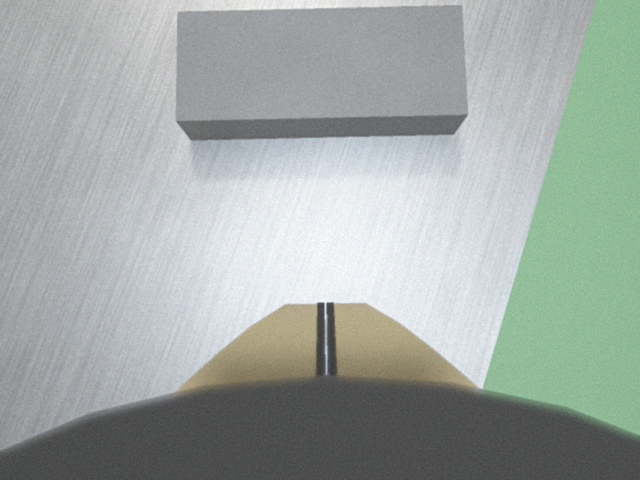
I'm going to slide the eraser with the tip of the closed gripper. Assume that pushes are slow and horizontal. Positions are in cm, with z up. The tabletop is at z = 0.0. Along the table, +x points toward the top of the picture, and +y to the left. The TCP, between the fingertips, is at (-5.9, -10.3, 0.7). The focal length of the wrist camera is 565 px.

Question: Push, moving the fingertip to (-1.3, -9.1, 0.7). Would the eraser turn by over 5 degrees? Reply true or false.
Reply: true

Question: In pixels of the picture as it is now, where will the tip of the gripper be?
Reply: (265, 81)
